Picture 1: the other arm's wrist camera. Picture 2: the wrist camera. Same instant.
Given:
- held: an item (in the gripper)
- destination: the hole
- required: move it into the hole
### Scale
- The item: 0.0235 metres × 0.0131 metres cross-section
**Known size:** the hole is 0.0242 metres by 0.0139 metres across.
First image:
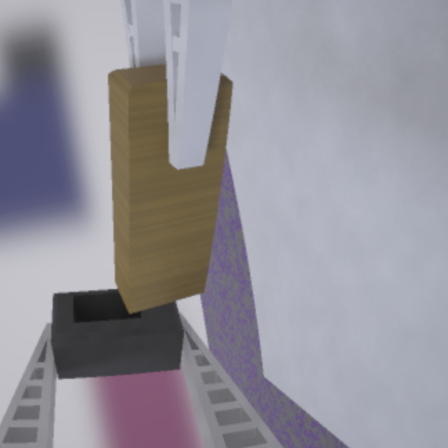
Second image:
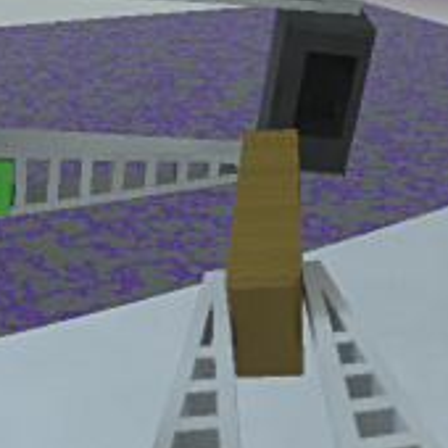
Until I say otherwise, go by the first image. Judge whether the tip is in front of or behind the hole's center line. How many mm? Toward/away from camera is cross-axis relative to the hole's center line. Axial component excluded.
11.4 mm in front
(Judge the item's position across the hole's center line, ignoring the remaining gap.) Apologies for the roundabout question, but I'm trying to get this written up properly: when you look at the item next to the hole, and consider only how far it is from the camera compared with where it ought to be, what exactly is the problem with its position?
It's too close to the camera
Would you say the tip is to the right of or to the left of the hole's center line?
right
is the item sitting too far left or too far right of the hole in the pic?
too far right
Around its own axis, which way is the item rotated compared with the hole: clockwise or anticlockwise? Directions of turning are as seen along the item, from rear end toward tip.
anticlockwise
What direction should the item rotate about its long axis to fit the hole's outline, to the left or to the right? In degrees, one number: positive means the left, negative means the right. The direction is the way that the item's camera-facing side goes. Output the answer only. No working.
13
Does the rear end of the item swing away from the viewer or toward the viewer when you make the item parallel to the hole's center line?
away
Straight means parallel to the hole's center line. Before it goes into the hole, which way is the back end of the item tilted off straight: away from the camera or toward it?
The back end is tilted 7° toward the camera.
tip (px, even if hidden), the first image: (159, 290)
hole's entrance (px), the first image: (108, 306)
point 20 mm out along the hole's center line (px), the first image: (105, 259)
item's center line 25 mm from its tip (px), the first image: (163, 224)
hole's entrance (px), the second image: (324, 96)
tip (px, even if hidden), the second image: (273, 170)
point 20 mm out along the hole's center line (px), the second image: (336, 128)
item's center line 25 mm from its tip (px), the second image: (271, 221)
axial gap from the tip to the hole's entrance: 16.8 mm
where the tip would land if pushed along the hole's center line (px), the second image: (267, 142)
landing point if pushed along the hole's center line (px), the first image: (157, 329)
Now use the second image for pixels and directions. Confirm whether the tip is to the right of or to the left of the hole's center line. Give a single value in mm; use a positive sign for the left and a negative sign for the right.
18.1
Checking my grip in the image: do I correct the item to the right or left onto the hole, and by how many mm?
Right, 18.1 mm
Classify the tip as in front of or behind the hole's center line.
behind
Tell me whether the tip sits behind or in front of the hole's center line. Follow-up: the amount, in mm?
8.2 mm behind
